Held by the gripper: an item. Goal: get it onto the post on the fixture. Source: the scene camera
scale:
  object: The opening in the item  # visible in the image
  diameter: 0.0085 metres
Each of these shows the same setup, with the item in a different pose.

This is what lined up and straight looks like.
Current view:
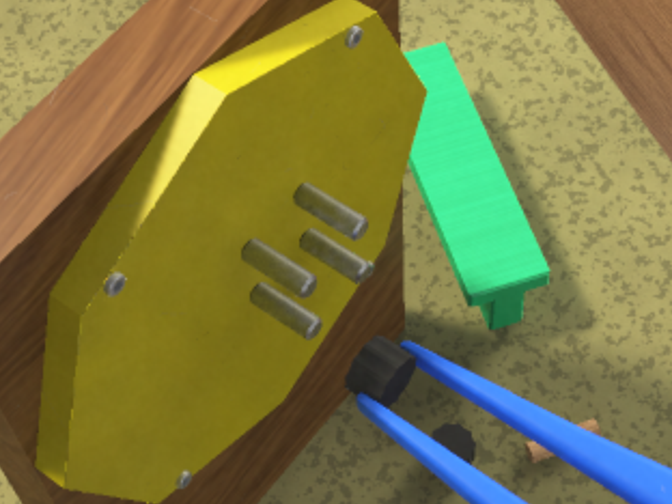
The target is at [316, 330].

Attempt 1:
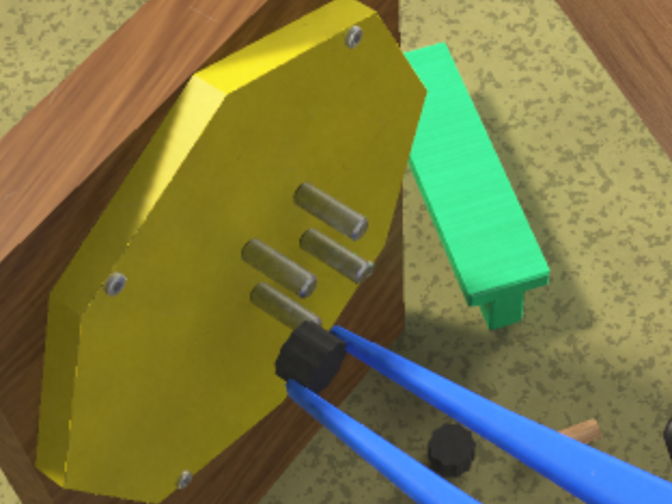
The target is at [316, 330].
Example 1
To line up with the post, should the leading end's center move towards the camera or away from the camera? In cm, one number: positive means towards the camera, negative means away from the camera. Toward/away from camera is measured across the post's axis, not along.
-0.9
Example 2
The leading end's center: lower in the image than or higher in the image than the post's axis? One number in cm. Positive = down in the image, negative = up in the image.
0.8
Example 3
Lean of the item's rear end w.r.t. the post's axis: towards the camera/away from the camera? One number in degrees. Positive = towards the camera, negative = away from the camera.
-1
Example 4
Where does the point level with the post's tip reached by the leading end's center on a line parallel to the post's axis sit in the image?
[292, 347]

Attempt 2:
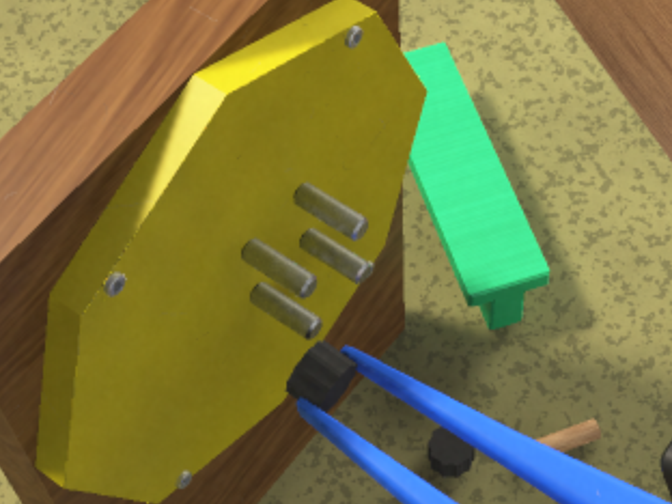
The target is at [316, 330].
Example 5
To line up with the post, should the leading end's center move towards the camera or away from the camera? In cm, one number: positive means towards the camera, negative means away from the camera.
-0.1
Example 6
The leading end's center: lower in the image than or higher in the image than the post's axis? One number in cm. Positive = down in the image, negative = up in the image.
1.1
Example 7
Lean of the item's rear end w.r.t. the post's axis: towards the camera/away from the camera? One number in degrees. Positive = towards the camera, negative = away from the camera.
-6
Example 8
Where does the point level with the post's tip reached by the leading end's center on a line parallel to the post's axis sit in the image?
[295, 359]

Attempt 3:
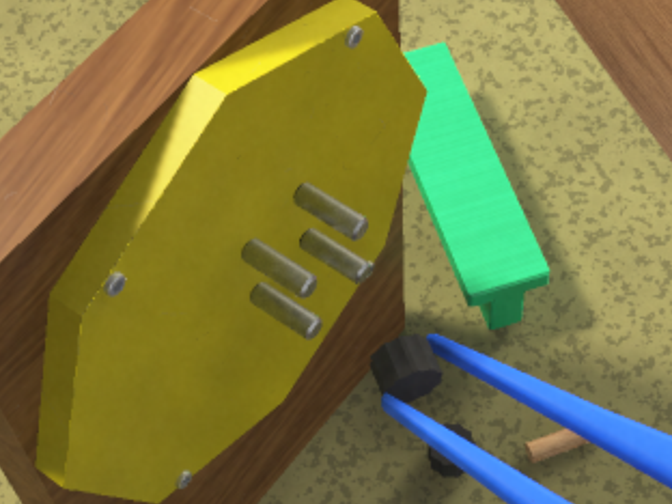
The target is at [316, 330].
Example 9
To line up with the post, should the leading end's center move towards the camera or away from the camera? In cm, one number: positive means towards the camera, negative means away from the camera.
0.8
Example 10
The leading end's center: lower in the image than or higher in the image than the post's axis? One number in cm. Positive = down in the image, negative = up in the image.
-0.9
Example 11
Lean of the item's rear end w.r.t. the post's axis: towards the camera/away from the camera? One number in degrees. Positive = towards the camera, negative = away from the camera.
13
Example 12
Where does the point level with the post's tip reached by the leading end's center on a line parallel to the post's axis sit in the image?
[338, 313]

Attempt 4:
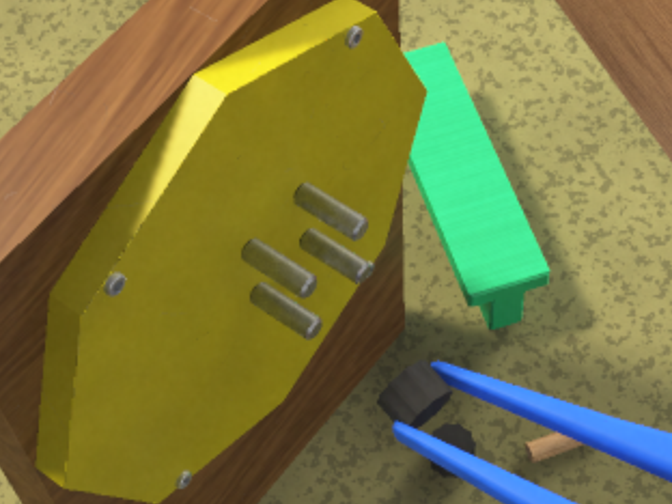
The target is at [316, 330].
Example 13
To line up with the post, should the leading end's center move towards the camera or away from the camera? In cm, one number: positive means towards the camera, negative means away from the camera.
0.2
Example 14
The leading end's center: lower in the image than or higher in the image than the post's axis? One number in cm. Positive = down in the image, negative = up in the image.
-0.1
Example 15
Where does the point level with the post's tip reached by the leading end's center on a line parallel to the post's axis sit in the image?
[320, 328]

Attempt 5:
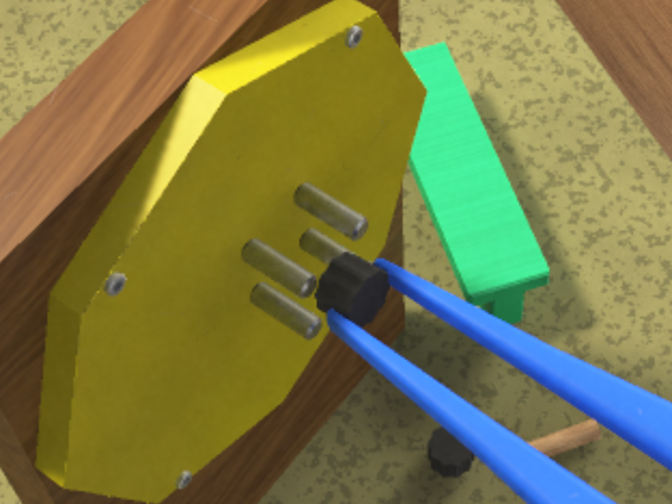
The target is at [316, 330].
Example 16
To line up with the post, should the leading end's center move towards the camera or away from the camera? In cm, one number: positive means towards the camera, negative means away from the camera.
-2.0
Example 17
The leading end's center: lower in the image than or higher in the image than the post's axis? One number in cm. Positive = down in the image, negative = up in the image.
-1.6
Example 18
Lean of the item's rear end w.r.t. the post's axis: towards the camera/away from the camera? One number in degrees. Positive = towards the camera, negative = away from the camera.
7
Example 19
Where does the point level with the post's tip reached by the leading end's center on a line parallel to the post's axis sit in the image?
[325, 274]

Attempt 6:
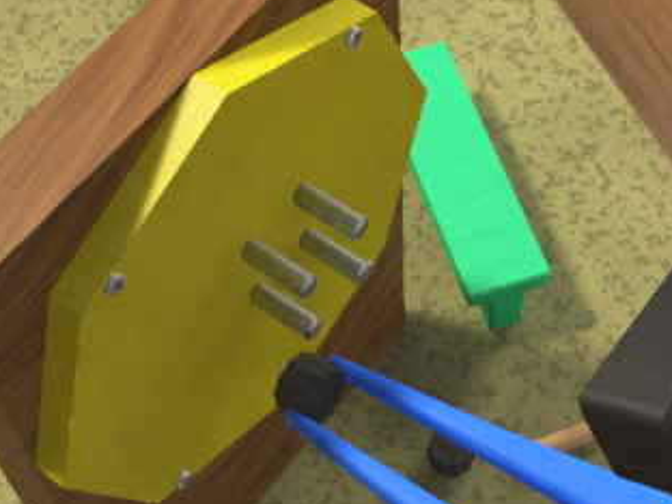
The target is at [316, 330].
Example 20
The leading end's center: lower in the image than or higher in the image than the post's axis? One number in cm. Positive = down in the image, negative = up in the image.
1.7
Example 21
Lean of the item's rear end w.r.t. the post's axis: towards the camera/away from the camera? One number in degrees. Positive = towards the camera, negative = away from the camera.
7
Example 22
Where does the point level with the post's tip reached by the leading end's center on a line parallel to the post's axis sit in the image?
[288, 375]

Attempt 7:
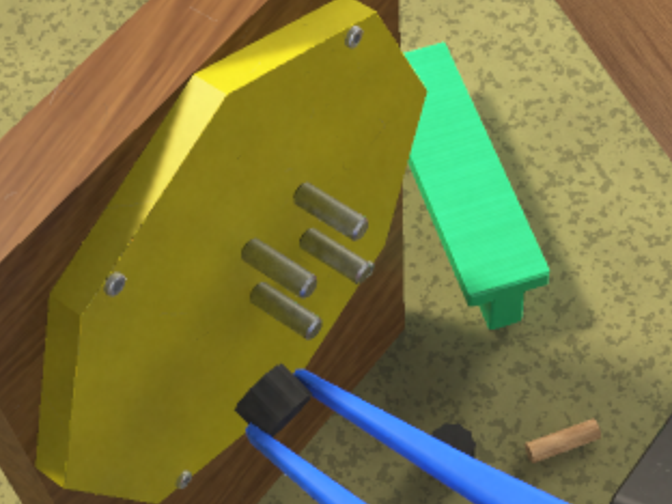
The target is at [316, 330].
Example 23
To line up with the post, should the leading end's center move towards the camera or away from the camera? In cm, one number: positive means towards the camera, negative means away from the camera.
-2.4
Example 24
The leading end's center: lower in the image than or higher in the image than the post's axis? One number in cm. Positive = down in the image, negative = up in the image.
2.4
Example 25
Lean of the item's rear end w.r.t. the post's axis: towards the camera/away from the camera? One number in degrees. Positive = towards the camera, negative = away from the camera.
-13
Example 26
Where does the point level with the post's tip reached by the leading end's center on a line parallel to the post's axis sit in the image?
[249, 381]
